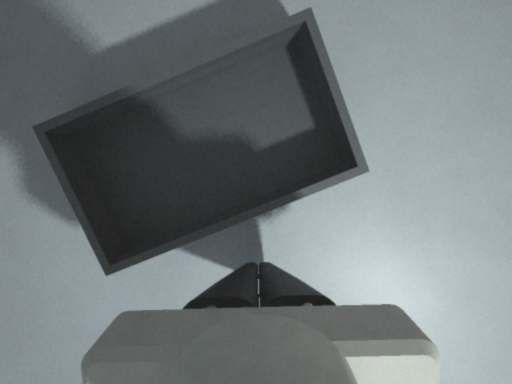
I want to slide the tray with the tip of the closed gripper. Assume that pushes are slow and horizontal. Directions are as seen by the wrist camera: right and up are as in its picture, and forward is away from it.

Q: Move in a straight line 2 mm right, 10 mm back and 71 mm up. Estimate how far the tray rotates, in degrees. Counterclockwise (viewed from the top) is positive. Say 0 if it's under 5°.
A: 21
